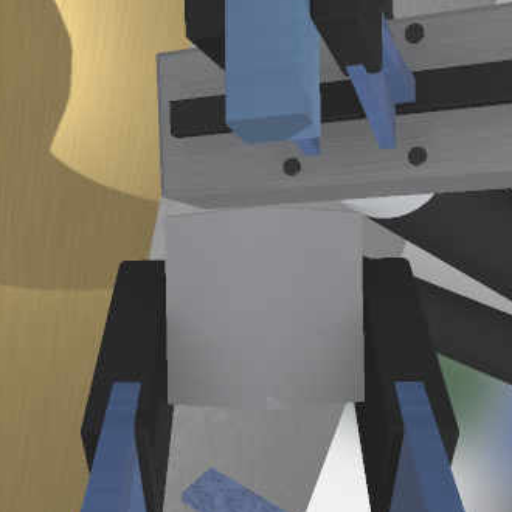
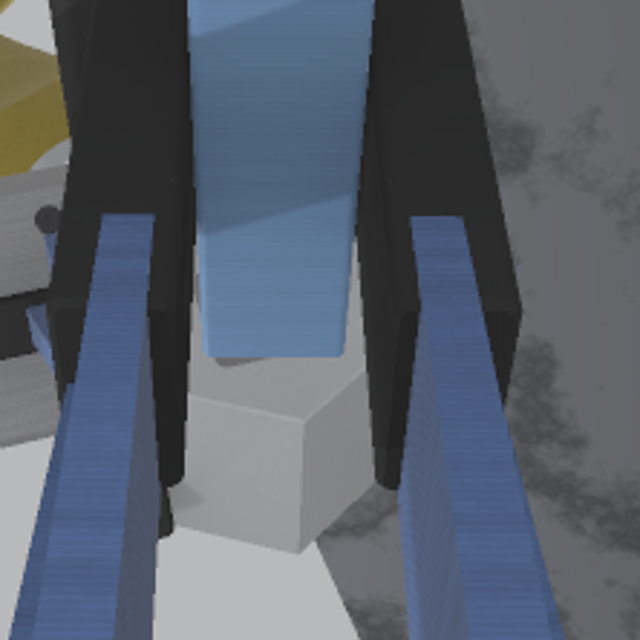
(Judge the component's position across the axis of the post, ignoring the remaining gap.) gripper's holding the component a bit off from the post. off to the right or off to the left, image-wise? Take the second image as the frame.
to the left
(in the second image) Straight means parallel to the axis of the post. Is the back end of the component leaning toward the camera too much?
Yes
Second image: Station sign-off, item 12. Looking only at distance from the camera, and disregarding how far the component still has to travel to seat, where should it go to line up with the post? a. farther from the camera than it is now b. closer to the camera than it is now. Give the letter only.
b
